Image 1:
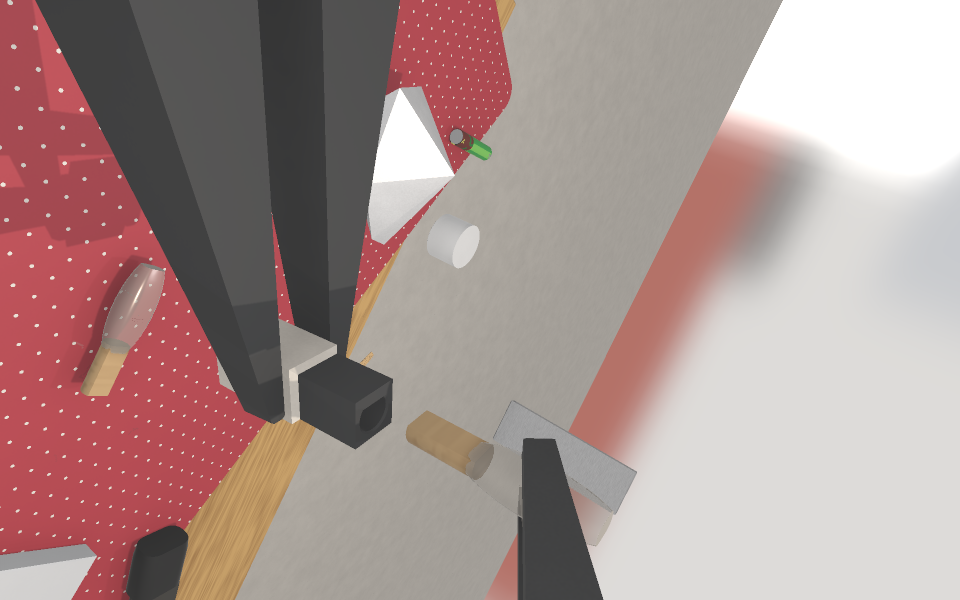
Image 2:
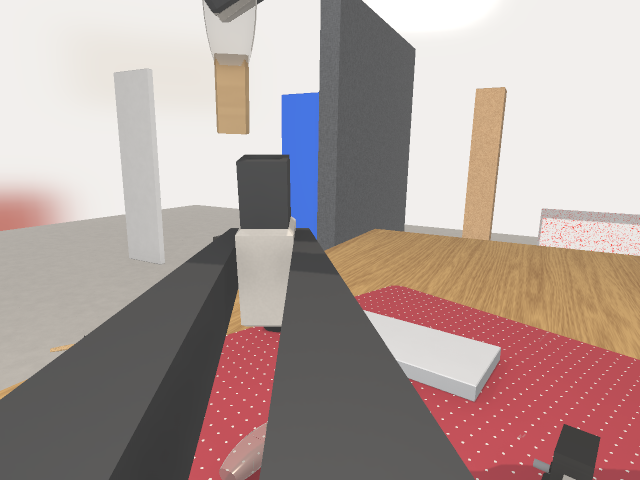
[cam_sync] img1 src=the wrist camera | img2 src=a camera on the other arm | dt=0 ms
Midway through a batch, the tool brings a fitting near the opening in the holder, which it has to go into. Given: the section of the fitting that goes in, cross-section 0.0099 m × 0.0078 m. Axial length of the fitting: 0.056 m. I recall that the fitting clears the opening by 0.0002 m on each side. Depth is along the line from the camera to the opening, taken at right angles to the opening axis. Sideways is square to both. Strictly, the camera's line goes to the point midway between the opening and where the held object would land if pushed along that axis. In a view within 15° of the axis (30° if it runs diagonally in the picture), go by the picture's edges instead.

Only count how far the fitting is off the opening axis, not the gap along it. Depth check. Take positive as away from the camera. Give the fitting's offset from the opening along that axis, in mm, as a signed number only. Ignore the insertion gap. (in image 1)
+11.9

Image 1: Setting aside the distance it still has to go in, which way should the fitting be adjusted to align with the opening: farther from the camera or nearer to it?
Nearer

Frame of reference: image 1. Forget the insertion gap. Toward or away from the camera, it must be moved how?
Toward the camera

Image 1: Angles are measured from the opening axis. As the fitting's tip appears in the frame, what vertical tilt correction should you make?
Tip tilted down
